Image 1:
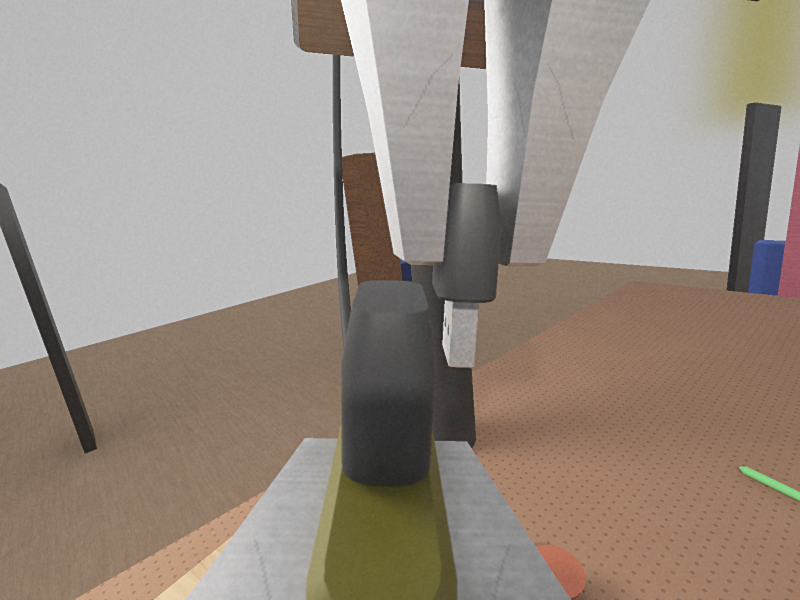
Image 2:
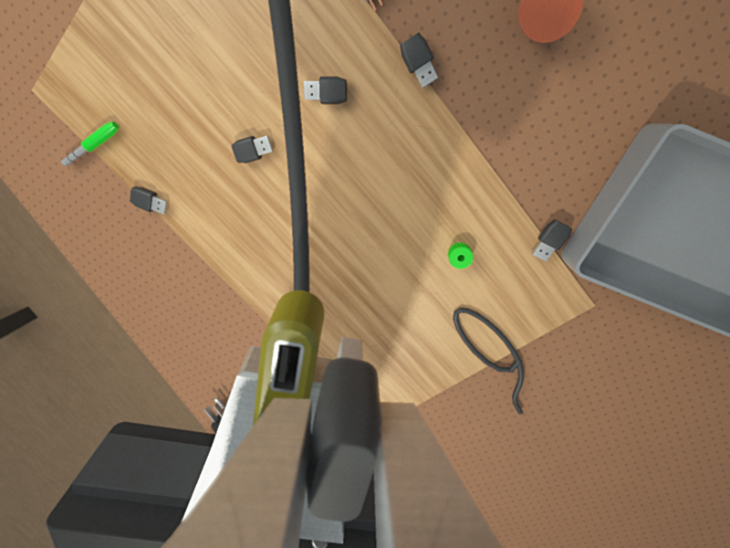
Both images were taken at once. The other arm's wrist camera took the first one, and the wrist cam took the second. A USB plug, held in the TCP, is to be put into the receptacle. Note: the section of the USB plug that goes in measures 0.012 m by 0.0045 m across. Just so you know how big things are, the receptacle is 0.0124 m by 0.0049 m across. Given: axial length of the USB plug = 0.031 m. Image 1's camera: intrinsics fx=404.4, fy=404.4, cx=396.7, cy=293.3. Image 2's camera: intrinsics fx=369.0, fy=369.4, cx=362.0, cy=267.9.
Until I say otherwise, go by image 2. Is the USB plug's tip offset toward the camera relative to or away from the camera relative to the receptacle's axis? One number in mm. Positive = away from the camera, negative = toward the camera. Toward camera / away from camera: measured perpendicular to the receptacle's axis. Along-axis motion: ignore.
-4.7
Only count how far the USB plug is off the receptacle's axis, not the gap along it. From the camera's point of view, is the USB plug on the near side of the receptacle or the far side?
The near side.
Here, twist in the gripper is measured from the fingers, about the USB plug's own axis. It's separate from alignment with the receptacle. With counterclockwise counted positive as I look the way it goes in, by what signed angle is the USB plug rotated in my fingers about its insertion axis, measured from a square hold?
-10°
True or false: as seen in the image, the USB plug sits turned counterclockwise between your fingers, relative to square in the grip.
False
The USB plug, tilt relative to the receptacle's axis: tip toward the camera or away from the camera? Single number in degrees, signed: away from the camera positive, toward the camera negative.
3
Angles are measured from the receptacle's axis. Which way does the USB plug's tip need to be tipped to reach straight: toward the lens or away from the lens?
Toward the lens, by 3°.
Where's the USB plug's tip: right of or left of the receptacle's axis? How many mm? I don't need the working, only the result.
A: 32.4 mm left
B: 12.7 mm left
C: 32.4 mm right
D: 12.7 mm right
D
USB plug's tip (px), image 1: (457, 356)
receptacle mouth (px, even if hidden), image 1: (388, 367)
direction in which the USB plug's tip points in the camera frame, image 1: [-0.03, 0.98, 0.19]
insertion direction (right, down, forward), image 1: [-0.03, 0.97, 0.25]
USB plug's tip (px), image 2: (346, 361)
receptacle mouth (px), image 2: (286, 367)
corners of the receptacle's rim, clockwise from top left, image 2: (278, 343), (301, 346), (294, 391), (273, 387)
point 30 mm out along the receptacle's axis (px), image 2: (248, 496)
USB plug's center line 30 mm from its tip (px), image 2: (341, 481)
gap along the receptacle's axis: 0.5 mm
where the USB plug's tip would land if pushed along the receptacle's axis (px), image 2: (346, 359)
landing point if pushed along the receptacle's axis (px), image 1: (457, 358)
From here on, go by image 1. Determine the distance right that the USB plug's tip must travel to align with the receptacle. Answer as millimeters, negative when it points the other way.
-12.2
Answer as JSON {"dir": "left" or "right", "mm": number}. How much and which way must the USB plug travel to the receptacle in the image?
{"dir": "left", "mm": 12.2}
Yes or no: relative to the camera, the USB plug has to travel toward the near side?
Yes
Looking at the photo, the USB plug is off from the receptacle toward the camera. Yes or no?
No
